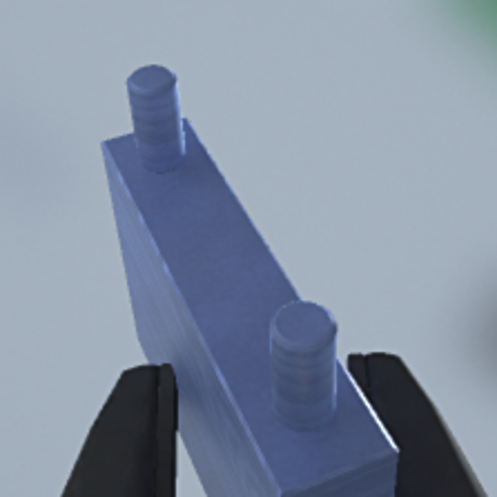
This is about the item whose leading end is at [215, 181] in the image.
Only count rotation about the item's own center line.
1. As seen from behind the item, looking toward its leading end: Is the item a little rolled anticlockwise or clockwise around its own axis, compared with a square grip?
Clockwise
